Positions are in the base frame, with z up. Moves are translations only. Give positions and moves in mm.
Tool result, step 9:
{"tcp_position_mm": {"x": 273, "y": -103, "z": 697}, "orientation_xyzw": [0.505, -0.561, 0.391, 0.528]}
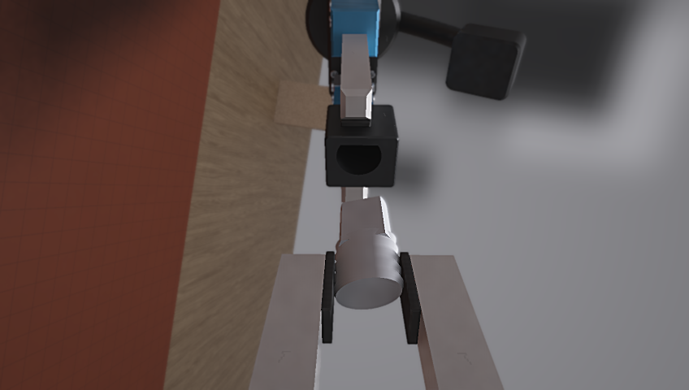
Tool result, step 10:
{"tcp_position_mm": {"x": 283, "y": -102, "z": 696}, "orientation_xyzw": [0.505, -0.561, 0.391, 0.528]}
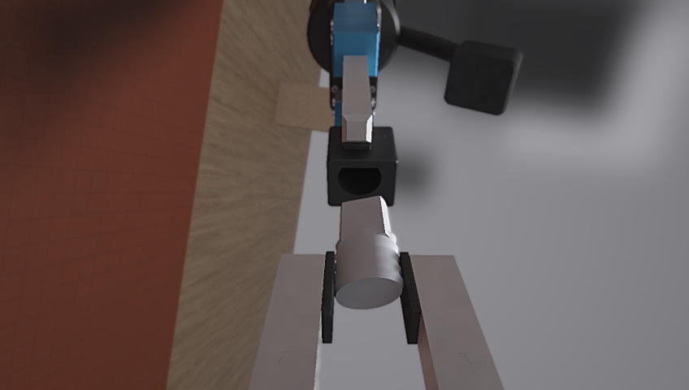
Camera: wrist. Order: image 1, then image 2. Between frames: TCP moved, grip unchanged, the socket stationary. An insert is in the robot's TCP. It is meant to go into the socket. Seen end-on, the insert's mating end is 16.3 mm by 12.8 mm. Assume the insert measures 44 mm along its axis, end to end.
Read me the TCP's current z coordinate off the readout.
696
